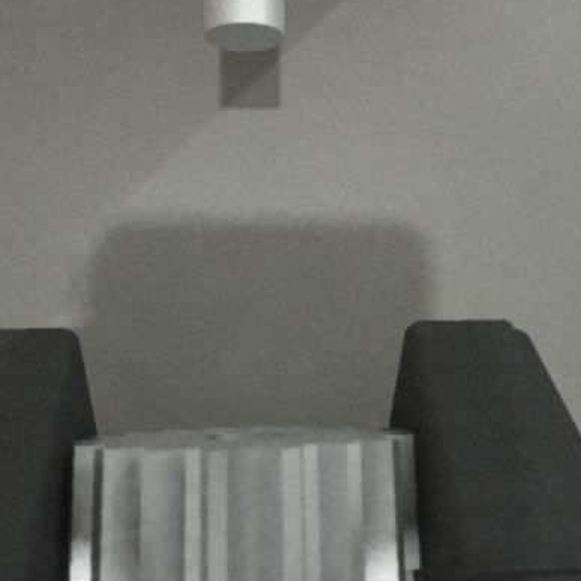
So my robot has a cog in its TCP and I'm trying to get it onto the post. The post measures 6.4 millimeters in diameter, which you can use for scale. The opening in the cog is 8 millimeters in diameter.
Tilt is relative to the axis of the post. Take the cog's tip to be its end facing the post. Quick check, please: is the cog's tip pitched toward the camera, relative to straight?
No

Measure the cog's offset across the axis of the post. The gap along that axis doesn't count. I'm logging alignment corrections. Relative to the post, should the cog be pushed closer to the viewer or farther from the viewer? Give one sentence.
It should be pushed closer to the viewer.
